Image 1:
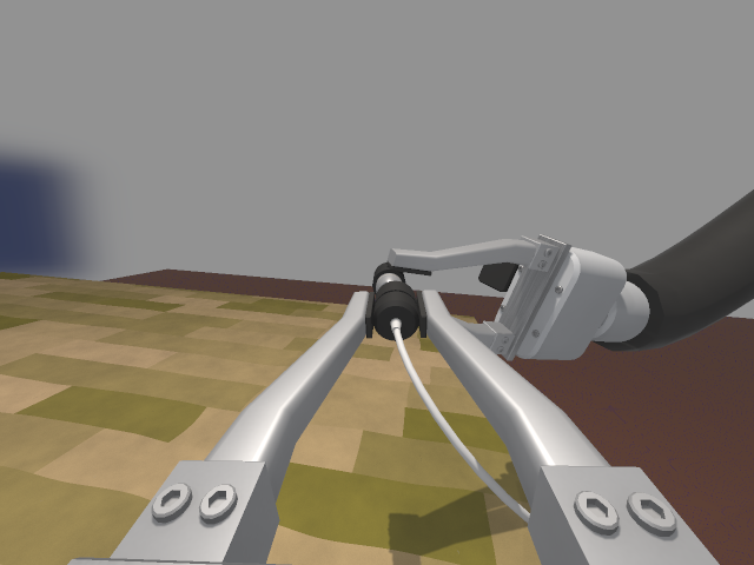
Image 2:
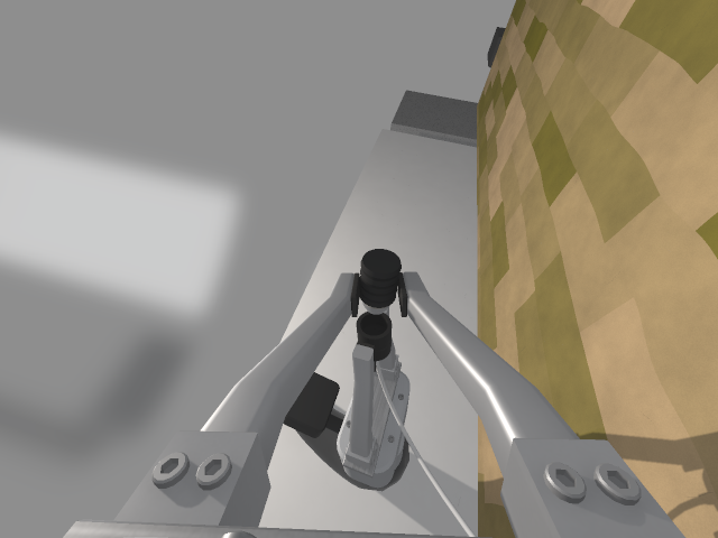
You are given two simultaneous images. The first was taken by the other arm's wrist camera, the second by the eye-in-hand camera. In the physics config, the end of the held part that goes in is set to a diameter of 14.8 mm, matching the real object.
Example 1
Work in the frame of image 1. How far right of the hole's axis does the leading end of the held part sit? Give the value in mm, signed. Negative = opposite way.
-3.0

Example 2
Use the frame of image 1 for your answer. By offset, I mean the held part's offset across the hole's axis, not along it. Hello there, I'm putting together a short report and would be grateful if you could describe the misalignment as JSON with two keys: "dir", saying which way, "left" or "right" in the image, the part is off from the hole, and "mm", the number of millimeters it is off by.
{"dir": "left", "mm": 3.0}

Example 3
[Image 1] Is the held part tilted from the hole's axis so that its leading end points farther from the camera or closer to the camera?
closer

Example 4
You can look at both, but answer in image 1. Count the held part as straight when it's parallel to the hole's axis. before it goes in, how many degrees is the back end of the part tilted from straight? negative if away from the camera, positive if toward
-5.6°
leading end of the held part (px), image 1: [389, 291]
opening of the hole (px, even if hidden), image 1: [395, 299]
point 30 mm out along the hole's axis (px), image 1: [395, 278]
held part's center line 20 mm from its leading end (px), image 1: [389, 281]
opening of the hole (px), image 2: [373, 324]
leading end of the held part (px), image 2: [375, 306]
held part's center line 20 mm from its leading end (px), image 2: [379, 279]
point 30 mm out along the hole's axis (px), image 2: [372, 286]
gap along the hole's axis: 11.6 mm
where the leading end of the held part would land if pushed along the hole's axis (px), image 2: [376, 320]
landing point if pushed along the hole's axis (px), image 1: [389, 300]
